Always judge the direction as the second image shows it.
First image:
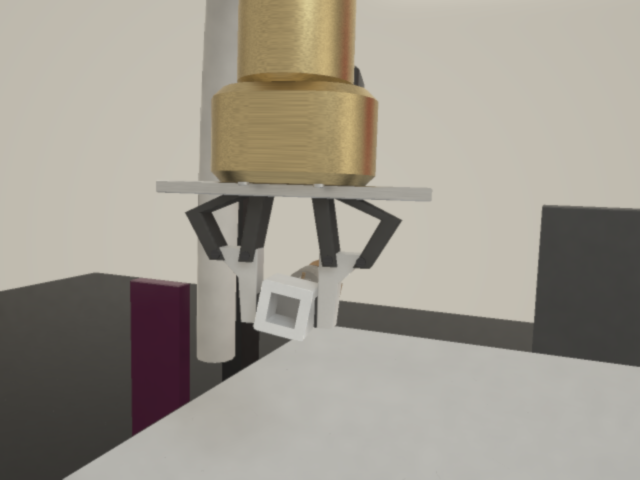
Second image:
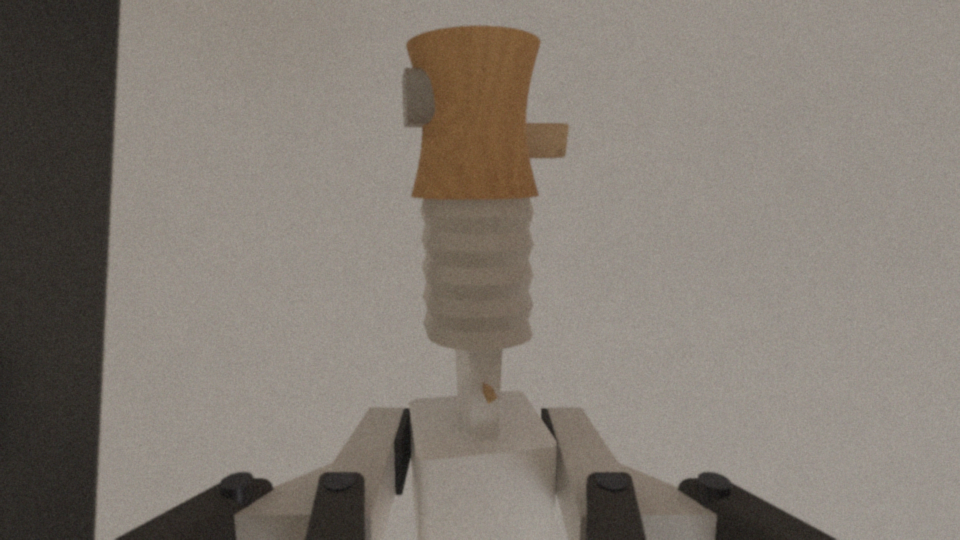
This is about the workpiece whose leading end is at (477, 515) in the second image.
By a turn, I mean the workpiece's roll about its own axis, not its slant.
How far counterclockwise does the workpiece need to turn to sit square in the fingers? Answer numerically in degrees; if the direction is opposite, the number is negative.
-10
